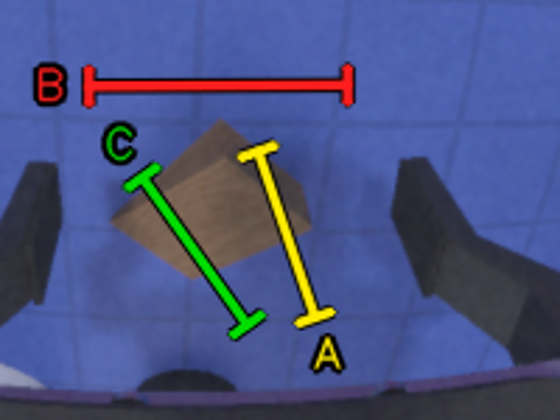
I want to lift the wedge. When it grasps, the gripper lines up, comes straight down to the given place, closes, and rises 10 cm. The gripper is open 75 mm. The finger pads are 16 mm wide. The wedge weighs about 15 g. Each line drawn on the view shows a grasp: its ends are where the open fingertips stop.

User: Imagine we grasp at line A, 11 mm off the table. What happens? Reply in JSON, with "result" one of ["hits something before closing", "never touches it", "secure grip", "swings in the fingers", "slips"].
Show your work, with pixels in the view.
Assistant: Open fingertips: (258, 151) and (315, 317)
Way in: a finger hits the wedge at (244, 171).
Answer: {"result": "hits something before closing"}
